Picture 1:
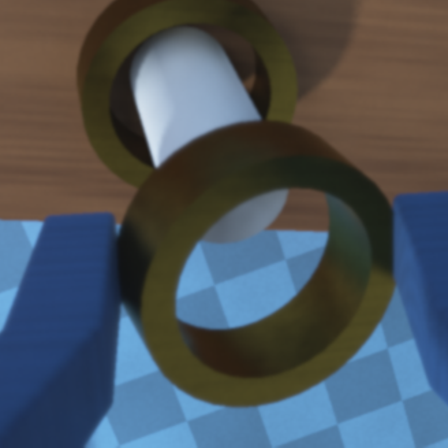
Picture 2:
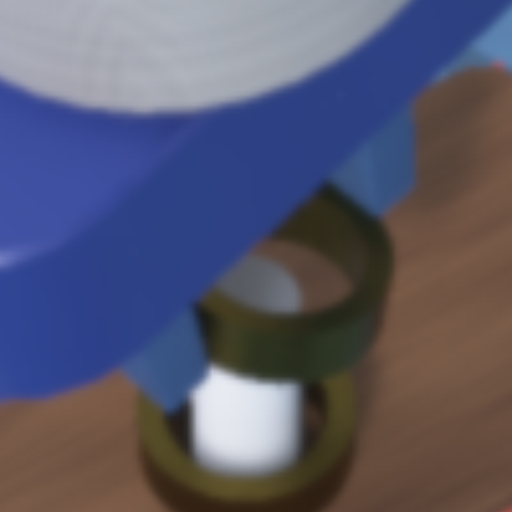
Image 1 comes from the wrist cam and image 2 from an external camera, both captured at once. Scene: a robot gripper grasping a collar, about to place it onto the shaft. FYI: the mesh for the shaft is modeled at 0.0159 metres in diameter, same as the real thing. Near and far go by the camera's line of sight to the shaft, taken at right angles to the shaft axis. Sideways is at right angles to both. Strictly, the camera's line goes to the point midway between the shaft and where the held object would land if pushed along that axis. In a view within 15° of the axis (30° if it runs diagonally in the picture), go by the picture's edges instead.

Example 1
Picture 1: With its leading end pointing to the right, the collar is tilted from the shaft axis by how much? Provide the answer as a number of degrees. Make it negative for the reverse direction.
-11
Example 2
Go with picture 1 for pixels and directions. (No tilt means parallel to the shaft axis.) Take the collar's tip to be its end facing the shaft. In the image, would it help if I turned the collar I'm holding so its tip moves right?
Yes
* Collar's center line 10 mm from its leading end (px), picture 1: (273, 282)
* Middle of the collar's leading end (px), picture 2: (270, 301)
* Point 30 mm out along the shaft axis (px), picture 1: (287, 331)
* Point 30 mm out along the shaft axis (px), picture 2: (243, 176)
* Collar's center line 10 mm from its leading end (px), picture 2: (279, 253)
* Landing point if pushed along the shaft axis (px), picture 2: (271, 319)
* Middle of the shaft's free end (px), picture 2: (244, 300)
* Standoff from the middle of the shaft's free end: 0.45 cm
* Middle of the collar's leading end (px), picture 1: (240, 241)
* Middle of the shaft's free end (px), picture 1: (228, 189)
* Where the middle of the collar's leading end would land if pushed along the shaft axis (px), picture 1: (232, 223)
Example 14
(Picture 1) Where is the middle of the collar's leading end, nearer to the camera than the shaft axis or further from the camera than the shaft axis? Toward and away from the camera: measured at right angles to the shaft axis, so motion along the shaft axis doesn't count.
Further
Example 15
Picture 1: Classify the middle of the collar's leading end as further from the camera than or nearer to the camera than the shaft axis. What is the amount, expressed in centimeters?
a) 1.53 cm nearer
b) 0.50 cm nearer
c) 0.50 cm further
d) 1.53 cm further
c
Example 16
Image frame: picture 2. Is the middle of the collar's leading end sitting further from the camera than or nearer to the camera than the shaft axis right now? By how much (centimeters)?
0.34 cm nearer
